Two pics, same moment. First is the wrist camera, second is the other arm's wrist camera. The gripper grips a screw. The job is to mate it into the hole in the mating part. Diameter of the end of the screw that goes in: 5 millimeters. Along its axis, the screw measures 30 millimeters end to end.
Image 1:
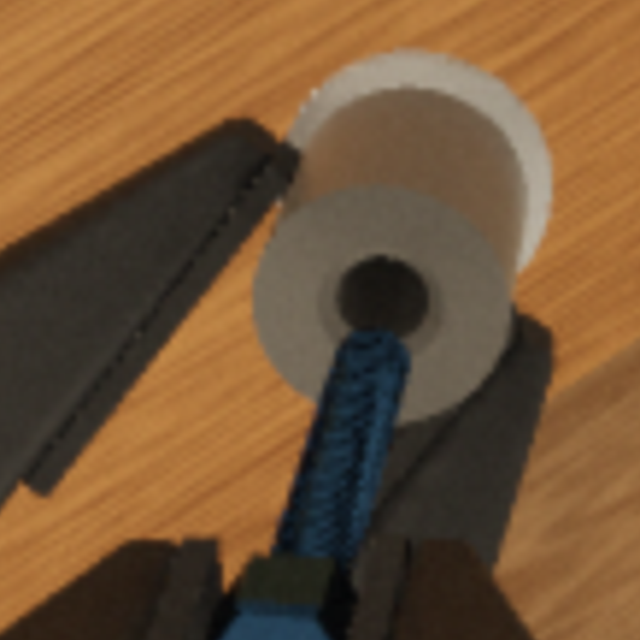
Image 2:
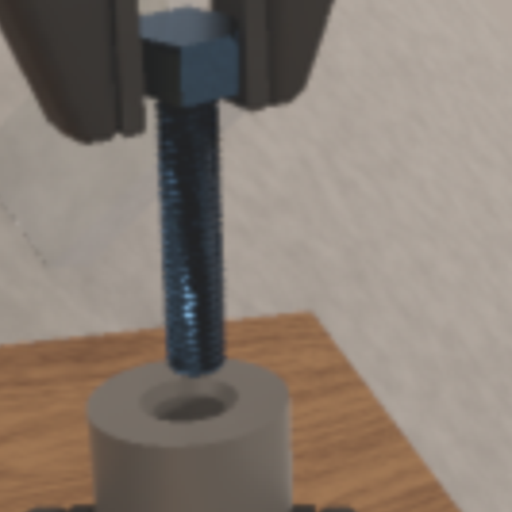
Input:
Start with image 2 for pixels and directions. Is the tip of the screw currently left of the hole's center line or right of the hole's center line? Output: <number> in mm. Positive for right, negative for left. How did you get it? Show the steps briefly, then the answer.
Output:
Tip at [196, 362], hole at [188, 399]
Gap along the axis ≈ 4.1 mm
Pushed straight in, it lands at [198, 407]
Its miss has a component of 9.7 px right
Scale that way ≈ 12.18 px/mm
Offset = 9.7 / 12.18 = 0.8 mm
Answer: 0.8
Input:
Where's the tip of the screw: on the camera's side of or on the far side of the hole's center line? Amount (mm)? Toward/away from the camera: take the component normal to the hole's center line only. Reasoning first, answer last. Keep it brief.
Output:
Image 2: tip at [196, 362], hole at [188, 399]
Image 1: tip at [373, 358], hole at [380, 306]
Let g be the gap along the axis, d the offset away from image 2's camera, and s the offset to the right in image 2
s ≈ 0.8 mm
In image 2 it looks 3.0 mm out along the axis: 0.9 g + 0.44 d = 3.0
In image 1 it looks 3.3 mm out along the axis: 0.42 g - 0.89 d + 0.18 s = 3.3
Solving: g = 4.1 mm, d = -1.6 mm
Answer: Camera's side, 1.6 mm
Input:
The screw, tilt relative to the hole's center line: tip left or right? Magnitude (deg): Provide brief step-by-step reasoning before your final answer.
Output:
Tip at [196, 362]
30 mm back along its center line: [184, 25]
If it were straight, that would be at [177, 7]
The difference has a component of 5.9 px right
At about 13.47 px/mm, that's 5.9 / 13.47 = 0.4 mm
Its rear end leans asin(0.4 / 30) = 1° that way, so its tip points left
Answer: Left, 1°
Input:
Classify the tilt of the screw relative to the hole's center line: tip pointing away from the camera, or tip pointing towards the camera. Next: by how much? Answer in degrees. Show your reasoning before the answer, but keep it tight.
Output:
If it were straight, the screw would be seen about 65° from end-on
It's seen about 56° from end-on
Its rear end leans 65 - 56 = 9° towards the camera, so its tip points away from the camera
Answer: Away, 9°
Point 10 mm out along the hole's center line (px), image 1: [361, 373]
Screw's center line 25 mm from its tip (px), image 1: [296, 608]
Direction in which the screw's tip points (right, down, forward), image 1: [0.04, -0.46, 0.89]
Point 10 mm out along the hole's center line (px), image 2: [182, 289]
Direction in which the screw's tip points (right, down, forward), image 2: [-0.04, 0.88, 0.47]
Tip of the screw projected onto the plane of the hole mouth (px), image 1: [381, 331]
